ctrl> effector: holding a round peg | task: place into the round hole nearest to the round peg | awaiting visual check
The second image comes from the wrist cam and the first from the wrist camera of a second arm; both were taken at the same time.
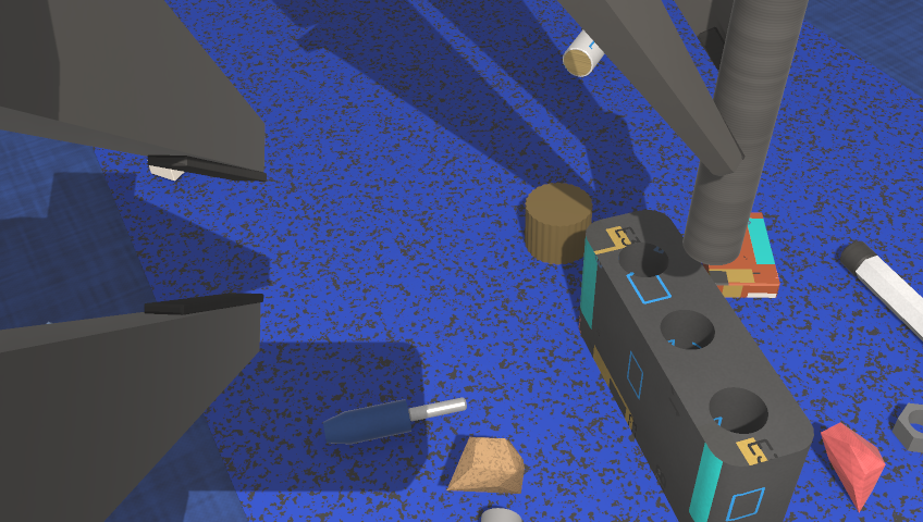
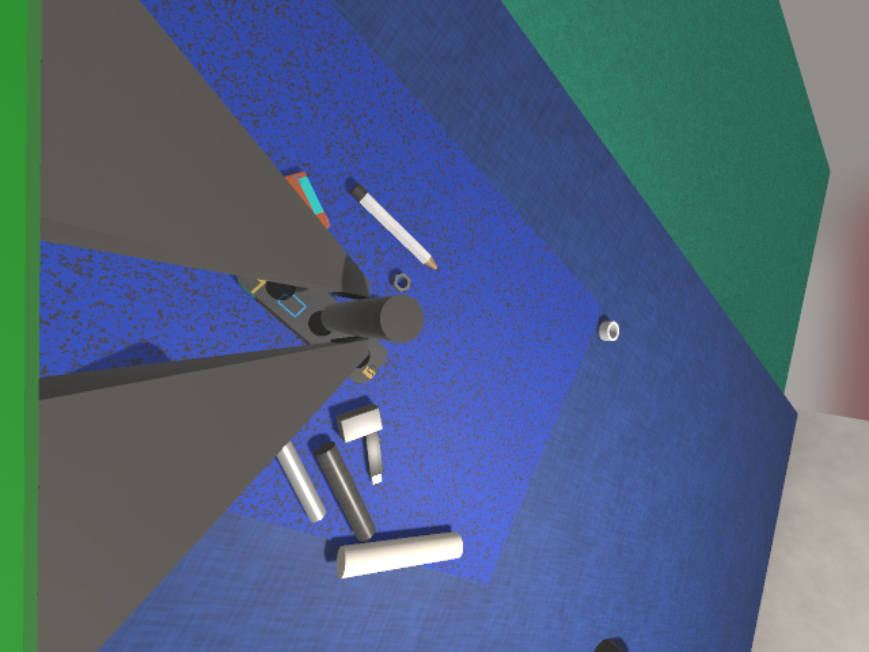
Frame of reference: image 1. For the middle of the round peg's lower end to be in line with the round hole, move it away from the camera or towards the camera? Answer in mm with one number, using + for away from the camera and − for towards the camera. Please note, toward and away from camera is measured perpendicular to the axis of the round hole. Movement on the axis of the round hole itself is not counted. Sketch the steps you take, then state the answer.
Tip at x=711, y=245, round hole at x=687, y=329
Gap along the axis ≈ 29.4 mm
Pushed straight in, it lands at x=696, y=322
Its miss has a component of 8.4 px away from the camera
Scale that way ≈ 2.64 px/mm
Offset = 8.4 / 2.64 = 3.2 mm
Answer: -3.2

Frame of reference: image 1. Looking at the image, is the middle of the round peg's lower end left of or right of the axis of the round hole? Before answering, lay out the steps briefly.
Tip at x=711, y=245, round hole at x=687, y=329
Gap along the axis ≈ 29.4 mm
Pushed straight in, it lands at x=696, y=322
Its miss has a component of 7.1 px right
Scale that way ≈ 3.72 px/mm
Offset = 7.1 / 3.72 = 1.9 mm
Answer: Right

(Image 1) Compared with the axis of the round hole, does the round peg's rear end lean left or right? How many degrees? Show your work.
Tip at x=711, y=245
50 mm back along its center line: x=750, y=83
If it were straight, that would be at x=743, y=81
The difference has a component of 6.9 px right
At about 4.65 px/mm, that's 6.9 / 4.65 = 1.5 mm
Its rear end leans asin(1.5 / 50) = 2° that way, so its tip points left
Answer: 2° right
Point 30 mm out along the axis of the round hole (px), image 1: x=702, y=250
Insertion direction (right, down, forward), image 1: [0.03, 0.72, 0.70]
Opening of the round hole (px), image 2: x=322, y=323
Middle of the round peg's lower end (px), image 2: x=336, y=317
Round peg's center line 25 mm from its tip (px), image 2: x=351, y=317
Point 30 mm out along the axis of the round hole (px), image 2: x=334, y=324
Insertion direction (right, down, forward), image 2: [-0.50, -0.03, 0.87]
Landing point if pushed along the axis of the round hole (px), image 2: x=324, y=317

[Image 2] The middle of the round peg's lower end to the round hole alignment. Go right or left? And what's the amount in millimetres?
1.2 mm left

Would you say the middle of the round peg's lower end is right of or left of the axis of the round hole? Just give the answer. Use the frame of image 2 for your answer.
Right
